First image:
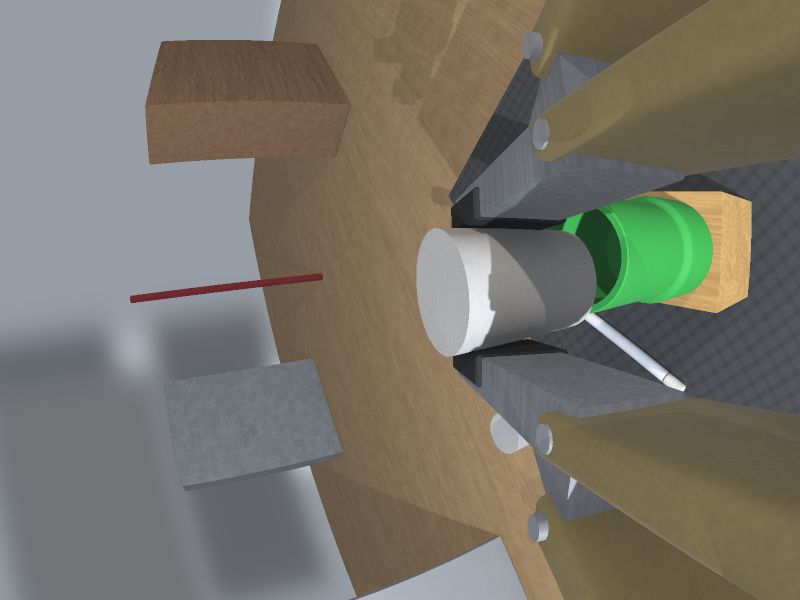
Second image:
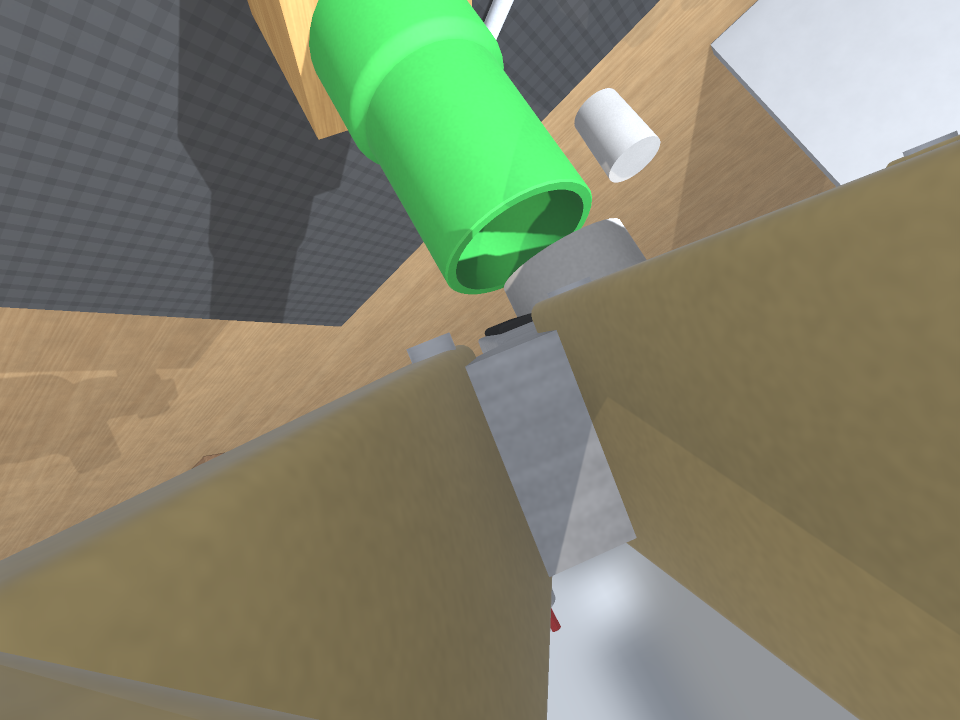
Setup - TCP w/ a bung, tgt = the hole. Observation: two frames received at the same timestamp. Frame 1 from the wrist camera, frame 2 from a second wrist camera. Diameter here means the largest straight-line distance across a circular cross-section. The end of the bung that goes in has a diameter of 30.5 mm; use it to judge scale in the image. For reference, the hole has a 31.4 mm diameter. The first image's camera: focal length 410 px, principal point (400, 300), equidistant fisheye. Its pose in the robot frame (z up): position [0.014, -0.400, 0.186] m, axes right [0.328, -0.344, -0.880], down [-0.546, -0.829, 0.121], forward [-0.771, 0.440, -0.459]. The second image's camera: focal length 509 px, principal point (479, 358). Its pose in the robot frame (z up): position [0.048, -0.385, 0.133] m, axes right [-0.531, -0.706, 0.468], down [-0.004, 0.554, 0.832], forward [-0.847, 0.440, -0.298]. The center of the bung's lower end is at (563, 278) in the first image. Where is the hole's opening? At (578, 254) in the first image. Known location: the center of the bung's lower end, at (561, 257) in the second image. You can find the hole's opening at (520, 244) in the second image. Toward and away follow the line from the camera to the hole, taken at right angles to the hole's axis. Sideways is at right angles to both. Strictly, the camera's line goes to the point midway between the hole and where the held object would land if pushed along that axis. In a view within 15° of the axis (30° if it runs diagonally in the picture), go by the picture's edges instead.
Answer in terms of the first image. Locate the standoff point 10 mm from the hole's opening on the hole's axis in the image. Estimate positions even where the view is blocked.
(557, 256)

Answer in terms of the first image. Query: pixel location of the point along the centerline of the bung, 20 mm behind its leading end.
(507, 285)

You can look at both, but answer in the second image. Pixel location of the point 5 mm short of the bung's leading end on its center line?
(572, 277)

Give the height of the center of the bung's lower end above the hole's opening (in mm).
6.5 mm

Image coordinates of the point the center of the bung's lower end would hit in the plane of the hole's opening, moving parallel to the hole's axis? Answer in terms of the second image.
(546, 235)

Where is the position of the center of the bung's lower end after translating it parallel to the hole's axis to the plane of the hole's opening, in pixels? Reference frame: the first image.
(575, 277)

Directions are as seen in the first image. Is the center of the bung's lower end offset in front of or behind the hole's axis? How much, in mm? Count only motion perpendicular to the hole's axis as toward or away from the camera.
Behind, 2.0 mm

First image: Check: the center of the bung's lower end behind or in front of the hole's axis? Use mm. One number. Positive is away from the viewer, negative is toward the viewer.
+2.0

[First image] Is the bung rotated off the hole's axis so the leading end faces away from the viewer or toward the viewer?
Toward

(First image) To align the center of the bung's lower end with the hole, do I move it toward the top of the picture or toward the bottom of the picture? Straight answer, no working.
Up

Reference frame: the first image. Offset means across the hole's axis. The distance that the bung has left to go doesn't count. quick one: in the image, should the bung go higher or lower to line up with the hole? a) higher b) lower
a
